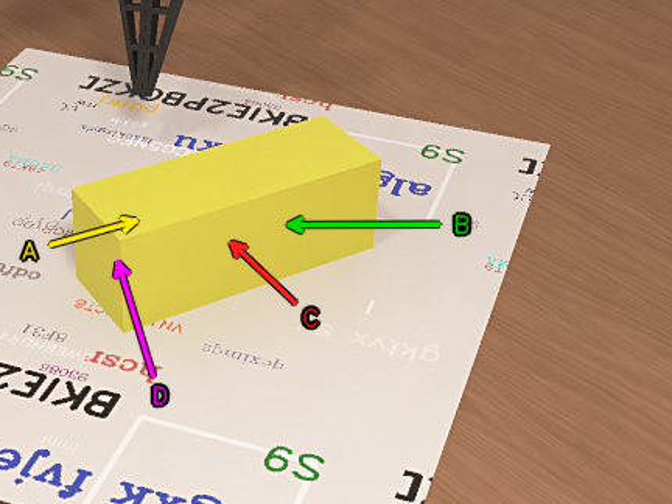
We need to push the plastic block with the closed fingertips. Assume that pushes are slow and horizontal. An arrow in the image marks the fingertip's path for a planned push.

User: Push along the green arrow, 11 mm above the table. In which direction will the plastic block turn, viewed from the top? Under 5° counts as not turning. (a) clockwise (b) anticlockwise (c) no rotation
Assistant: b
